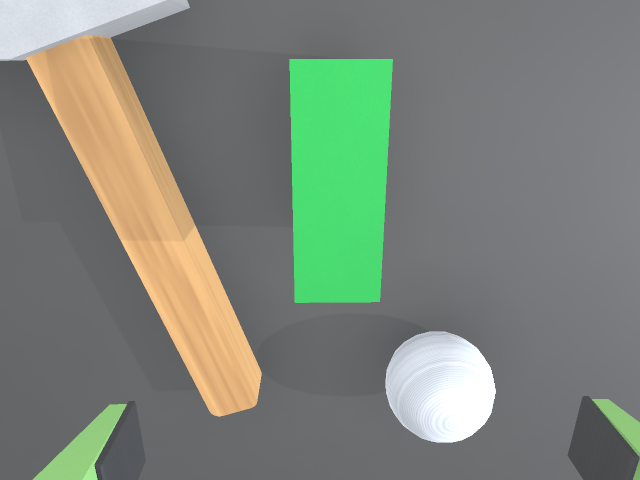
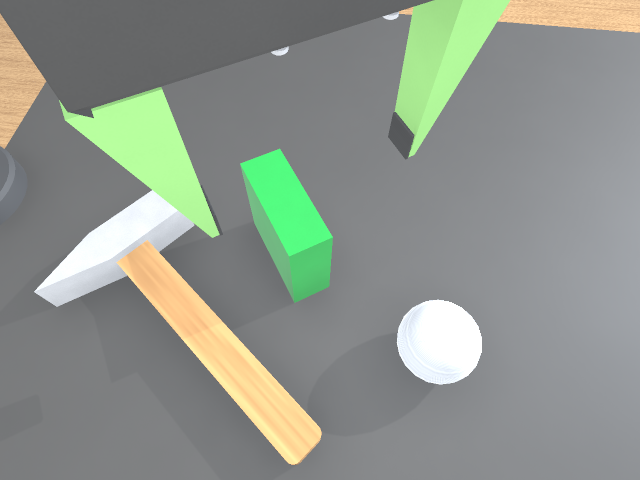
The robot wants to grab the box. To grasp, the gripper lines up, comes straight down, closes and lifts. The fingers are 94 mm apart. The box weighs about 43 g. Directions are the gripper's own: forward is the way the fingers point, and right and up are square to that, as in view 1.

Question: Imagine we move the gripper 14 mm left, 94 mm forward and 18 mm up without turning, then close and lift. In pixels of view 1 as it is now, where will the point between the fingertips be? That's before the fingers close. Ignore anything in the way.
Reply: [302, 216]

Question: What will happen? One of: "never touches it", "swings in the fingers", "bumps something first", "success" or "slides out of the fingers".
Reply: success
